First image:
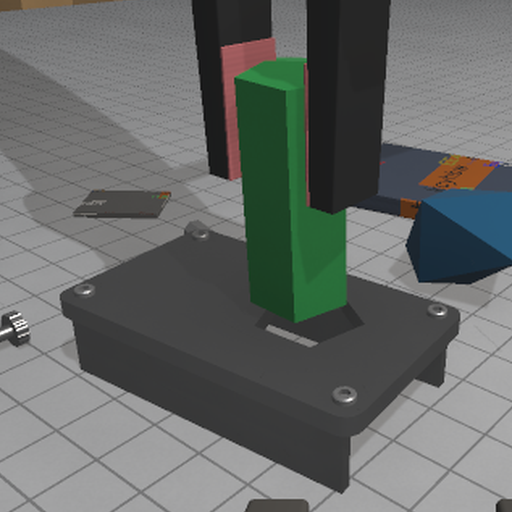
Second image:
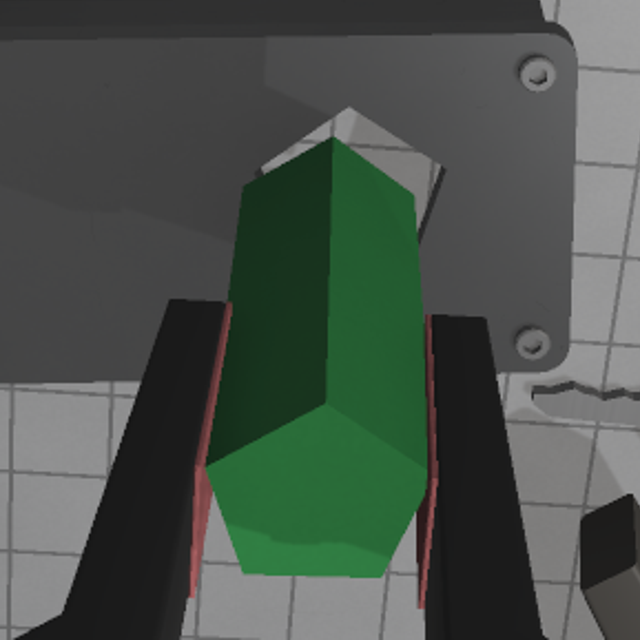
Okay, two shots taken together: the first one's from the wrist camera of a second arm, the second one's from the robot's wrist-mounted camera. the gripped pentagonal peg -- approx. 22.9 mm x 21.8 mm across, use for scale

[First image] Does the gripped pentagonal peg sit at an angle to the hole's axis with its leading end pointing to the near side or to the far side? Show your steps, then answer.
Leading end at (300, 295)
50 mm back along its center line: (293, 94)
If it were straight, that would be at (296, 90)
The difference has a component of 3.4 px to the near side
At about 1.13 px/mm, that's 3.4 / 1.13 = 3.0 mm
Its tail end leans asin(3.0 / 50) = 3° that way, so its leading end points to the far side
Answer: far side
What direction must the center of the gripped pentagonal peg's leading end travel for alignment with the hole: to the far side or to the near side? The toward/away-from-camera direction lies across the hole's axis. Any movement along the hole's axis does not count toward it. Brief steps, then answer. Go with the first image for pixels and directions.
The first image: leading end at (300, 295), hole at (309, 316)
The second image: leading end at (327, 214), hole at (351, 199)
Let g be the gap along the axis, d the offset away from the first image's camera, and s the offset to the right in the first image
s ≈ -2.3 mm
In the first image it looks 5.1 mm out along the axis: 0.86 g + 0.51 d = 5.1
In the second image it looks 2.2 mm out along the axis: 0.46 g - 0.67 d - 0.58 s = 2.2
Solving: g = 4.8 mm, d = 2.0 mm
Answer: near side
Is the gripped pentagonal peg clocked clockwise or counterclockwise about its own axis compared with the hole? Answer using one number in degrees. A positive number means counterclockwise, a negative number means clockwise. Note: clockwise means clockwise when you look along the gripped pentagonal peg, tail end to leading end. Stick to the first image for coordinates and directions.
-5
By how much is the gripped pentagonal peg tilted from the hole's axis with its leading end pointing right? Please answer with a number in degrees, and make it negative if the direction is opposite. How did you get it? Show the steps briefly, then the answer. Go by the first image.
Leading end at (300, 295)
50 mm back along its center line: (293, 94)
If it were straight, that would be at (296, 90)
The difference has a component of 3.5 px left
At about 4.75 px/mm, that's 3.5 / 4.75 = 0.7 mm
Its tail end leans asin(0.7 / 50) = 1° that way, so its leading end points right
Answer: 1
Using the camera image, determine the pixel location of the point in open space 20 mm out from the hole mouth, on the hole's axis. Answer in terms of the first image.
(309, 241)
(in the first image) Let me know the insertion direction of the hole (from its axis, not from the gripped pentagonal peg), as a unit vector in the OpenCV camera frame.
[-0.03, 0.90, 0.44]
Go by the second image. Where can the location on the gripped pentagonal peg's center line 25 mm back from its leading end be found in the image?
(323, 326)
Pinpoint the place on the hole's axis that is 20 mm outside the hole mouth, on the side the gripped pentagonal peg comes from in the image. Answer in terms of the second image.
(346, 274)
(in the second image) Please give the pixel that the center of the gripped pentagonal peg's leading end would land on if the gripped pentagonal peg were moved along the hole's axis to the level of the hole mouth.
(328, 197)
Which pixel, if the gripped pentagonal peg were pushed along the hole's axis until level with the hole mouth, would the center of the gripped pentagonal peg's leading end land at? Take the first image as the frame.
(300, 312)
